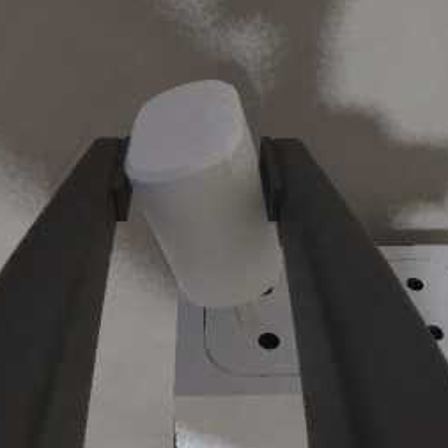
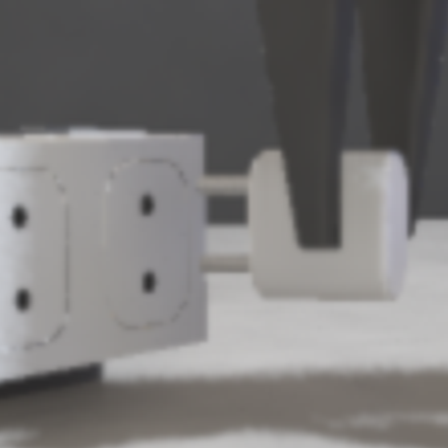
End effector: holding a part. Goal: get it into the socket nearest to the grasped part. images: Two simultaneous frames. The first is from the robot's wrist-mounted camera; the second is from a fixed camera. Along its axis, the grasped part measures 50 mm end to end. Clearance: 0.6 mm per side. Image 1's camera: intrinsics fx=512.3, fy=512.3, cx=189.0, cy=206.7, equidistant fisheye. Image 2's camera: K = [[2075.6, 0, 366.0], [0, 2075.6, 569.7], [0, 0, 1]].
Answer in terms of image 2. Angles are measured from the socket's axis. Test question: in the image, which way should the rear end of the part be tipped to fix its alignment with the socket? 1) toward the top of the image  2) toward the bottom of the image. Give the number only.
2
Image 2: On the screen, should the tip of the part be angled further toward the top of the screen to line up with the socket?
Yes
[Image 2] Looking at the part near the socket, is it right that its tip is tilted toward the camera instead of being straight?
Yes
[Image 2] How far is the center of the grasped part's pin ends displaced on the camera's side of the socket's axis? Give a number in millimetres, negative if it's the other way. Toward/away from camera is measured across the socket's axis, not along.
-5.4
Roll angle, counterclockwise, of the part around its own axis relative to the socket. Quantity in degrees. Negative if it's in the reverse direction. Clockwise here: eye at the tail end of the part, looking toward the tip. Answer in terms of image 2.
0
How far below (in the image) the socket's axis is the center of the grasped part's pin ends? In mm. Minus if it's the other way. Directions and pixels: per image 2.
-5.5
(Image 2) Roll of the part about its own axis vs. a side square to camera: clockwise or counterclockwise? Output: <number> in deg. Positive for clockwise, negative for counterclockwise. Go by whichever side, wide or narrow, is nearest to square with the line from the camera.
-5
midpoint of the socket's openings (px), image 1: [265, 313]
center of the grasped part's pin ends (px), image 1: [248, 296]
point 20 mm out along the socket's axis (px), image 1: [273, 258]
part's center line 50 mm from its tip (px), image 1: [181, 119]
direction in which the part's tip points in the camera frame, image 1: [0.32, 0.76, 0.56]
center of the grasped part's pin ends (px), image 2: [200, 224]
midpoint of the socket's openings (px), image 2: [147, 244]
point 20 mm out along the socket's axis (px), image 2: [212, 247]
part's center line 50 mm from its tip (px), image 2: [397, 227]
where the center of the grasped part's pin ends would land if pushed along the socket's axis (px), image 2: [162, 222]
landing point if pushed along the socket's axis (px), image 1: [244, 327]
